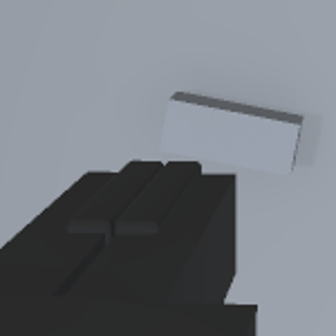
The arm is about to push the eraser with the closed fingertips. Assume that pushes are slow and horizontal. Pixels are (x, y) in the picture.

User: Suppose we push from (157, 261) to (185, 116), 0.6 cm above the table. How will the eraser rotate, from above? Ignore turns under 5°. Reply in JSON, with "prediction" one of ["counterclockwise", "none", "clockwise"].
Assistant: {"prediction": "clockwise"}
